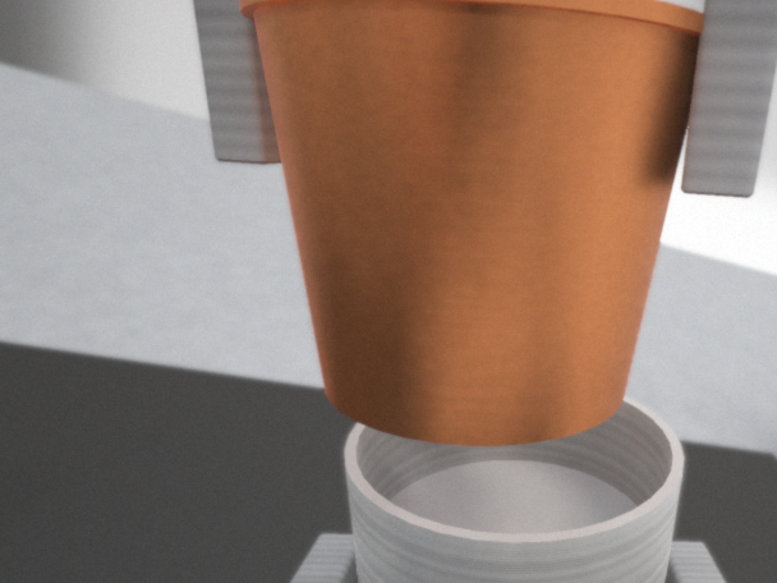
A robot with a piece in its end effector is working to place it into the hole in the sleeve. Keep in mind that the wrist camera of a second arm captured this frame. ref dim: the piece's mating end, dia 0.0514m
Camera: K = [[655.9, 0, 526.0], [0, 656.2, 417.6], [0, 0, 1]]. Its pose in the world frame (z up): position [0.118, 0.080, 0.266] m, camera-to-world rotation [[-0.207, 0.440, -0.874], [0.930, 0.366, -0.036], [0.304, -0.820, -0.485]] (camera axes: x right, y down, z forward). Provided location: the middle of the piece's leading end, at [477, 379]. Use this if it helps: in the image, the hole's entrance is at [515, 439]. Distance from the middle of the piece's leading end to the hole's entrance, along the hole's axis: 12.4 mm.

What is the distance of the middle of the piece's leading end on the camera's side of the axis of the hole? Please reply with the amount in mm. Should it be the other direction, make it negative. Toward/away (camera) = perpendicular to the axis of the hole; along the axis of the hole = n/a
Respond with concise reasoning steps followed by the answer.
Leading end at [477, 379], hole at [515, 439]
Gap along the axis ≈ 12.4 mm
Pushed straight in, it lands at [477, 441]
Its miss has a component of 2.5 px nearer to the camera
Scale that way ≈ 2.63 px/mm
Offset = 2.5 / 2.63 = 1.0 mm
So: 1.0
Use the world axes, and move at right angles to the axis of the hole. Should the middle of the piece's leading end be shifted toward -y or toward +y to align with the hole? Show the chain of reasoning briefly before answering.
Move to the right ≈ 7.0 mm, along [-0.24, 0.93, 0.27]
Move further from the camera ≈ 1.0 mm, along [-0.97, -0.23, -0.07]
y: 7.0 × 0.93 + 1.0 × -0.23 = 6.3 mm
So: +y
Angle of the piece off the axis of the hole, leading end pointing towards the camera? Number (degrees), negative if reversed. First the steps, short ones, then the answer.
If it were straight, the piece would be seen about 66° from end-on
It's seen about 69° from end-on
Its tail end leans 69 - 66 = 3° further from the camera, so its leading end points nearer to the camera
So: 3
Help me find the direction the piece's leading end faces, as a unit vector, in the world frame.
[0.05, 0.27, -0.96]
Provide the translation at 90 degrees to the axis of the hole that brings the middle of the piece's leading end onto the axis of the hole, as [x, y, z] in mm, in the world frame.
[-2.6, 6.3, 1.8]
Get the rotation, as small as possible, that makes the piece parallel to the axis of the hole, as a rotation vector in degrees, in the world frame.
[1, 3, 1]
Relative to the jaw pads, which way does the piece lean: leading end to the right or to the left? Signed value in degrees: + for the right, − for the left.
-1
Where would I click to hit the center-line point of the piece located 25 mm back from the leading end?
[480, 233]
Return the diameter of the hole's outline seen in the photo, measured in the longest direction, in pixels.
316
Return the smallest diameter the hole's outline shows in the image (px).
156
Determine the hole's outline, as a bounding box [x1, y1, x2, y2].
[356, 377, 672, 533]
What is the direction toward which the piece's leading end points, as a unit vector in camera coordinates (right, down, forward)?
[-0.05, 0.91, 0.41]
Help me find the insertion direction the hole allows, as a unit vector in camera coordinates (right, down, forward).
[-0.03, 0.89, 0.46]
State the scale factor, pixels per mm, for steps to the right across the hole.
5.4
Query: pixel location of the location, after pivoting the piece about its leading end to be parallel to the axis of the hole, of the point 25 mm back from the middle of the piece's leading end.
[476, 234]
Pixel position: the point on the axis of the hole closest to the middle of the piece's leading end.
[516, 377]
